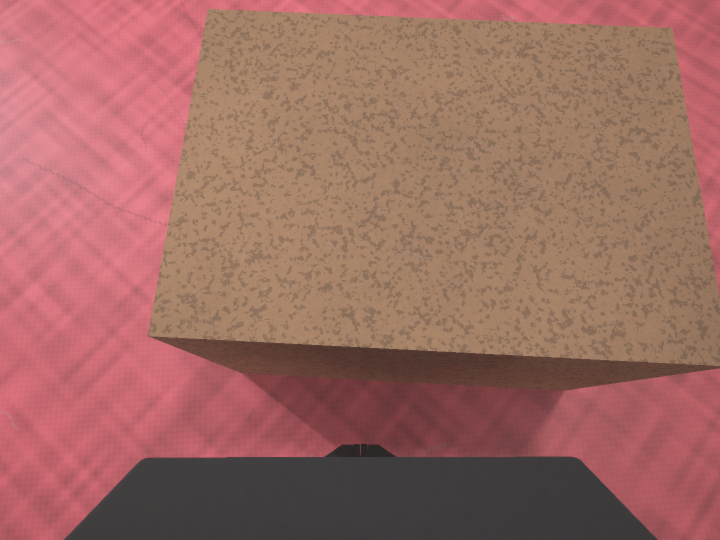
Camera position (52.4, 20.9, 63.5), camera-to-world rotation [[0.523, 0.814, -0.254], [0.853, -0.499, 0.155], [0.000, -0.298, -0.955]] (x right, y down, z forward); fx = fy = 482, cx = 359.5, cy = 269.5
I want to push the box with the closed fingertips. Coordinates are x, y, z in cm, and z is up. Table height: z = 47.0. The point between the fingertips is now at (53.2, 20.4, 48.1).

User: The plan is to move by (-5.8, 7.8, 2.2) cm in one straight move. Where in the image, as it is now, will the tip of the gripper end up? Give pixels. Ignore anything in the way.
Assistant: (475, 148)

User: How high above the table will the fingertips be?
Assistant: 3.4 cm

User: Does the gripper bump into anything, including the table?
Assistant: Yes.
